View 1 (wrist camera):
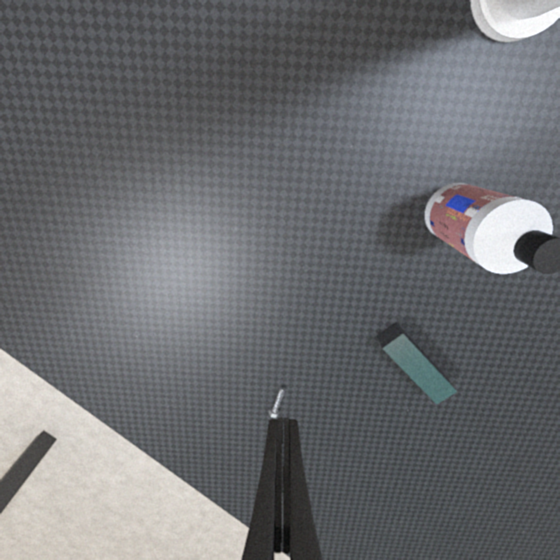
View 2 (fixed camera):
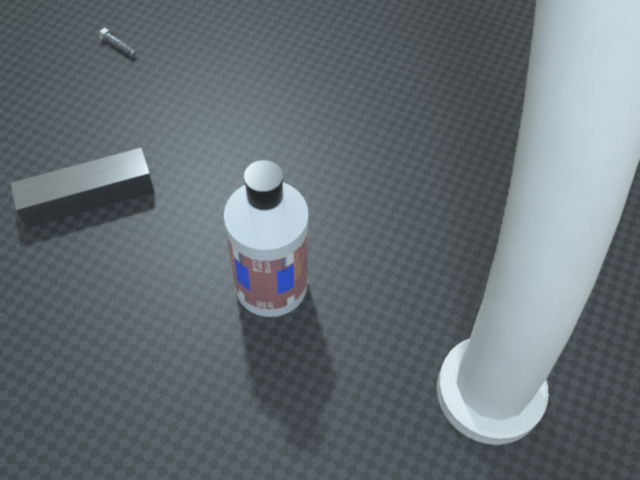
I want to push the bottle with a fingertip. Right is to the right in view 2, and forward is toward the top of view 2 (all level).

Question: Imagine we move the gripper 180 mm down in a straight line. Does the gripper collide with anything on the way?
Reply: No
